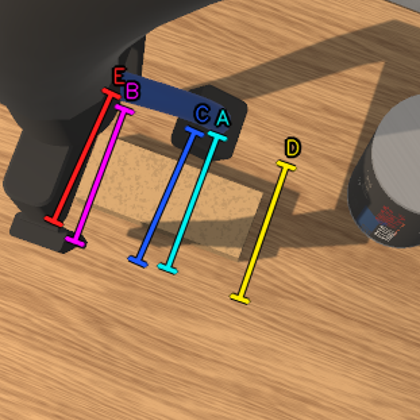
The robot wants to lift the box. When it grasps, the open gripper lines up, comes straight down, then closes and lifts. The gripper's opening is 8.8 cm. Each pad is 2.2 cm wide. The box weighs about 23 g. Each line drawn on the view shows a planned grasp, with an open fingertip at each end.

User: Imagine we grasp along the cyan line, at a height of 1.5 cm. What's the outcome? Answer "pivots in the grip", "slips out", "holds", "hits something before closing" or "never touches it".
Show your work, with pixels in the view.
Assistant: Open fingertips: [167, 268] and [217, 136]
Way in: clear.
The fingers overlap it by 0.5 cm from their tips.
Width at the pads: 4.2 cm
Once gripped, the pads press on it head-on.
Weight: about 23 g
Center of mass: [169, 197], 1.5 cm horizontally from the middle of where it's gripped
The pads can hold that.
Answer: holds
